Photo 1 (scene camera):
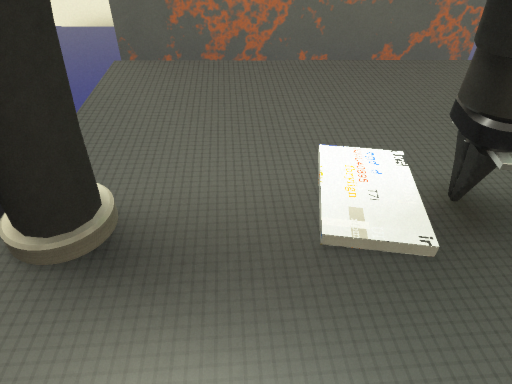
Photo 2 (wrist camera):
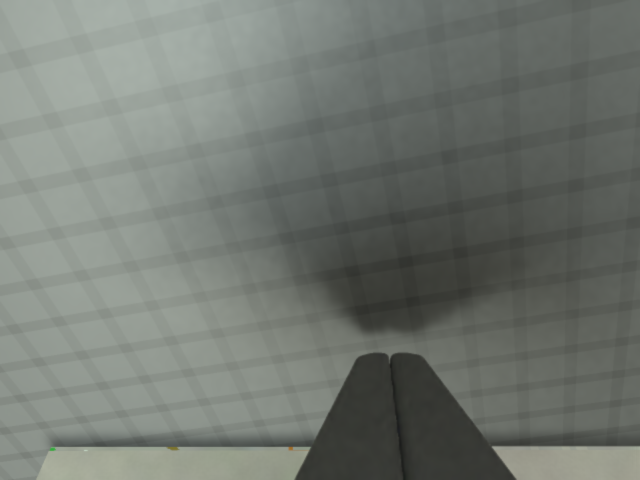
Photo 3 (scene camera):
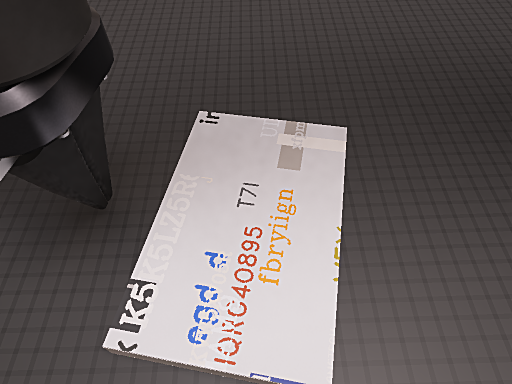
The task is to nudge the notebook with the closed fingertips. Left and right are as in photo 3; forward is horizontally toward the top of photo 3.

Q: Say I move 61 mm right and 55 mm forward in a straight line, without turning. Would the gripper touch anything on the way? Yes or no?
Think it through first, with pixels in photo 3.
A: Path of the gripper's tip: [104, 201] to [218, 130]
Height above the table: 7 mm to 7 mm
After 52 mm, a finger hits the notebook at [187, 141].
Answer: Yes
